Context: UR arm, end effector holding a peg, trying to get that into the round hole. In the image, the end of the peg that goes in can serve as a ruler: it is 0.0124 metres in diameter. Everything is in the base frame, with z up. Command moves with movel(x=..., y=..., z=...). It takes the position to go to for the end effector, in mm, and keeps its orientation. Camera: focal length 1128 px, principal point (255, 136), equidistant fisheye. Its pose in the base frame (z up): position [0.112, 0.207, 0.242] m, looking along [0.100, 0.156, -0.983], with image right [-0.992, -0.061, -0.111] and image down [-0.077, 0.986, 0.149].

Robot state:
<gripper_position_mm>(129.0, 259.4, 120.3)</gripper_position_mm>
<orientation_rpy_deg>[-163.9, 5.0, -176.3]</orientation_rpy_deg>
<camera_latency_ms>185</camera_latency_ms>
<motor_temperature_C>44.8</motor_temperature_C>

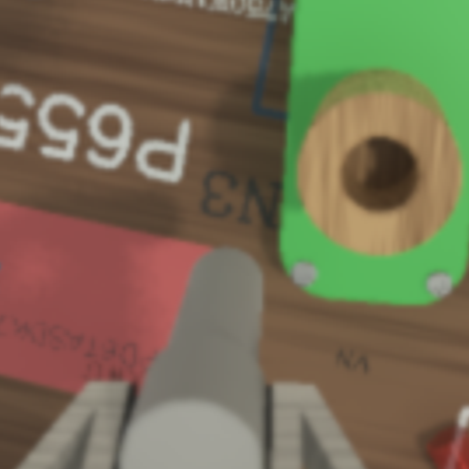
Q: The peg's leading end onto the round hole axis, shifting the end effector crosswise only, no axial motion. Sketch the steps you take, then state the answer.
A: Now at (129.0, 259.4, 120.3)
Move by (-23.9, -20.1, 0.0)
x: 129.0 - 23.9 = 105.1
y: 259.4 - 20.1 = 239.3
z: 120.3 + 0.0 = 120.3
=> movel(x=105.1, y=239.3, z=120.3)
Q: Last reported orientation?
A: [-163.9, 5.0, -176.3]
